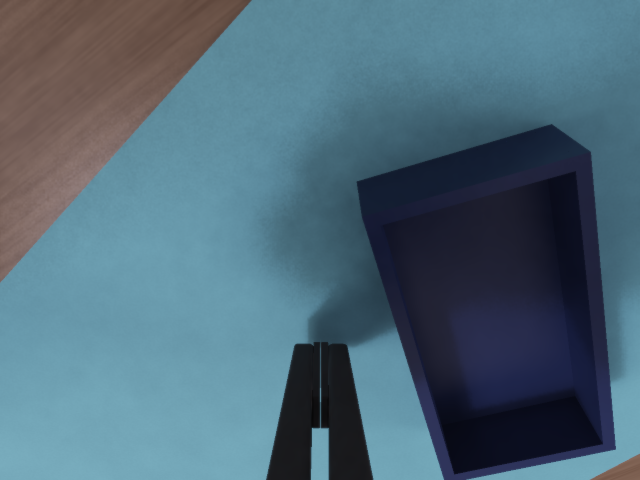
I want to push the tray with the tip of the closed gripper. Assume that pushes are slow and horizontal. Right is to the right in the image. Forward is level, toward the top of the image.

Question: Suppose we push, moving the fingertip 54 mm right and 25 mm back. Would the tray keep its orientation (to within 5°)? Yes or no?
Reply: No

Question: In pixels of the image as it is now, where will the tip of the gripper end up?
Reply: (467, 410)

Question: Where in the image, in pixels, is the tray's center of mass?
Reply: (489, 315)
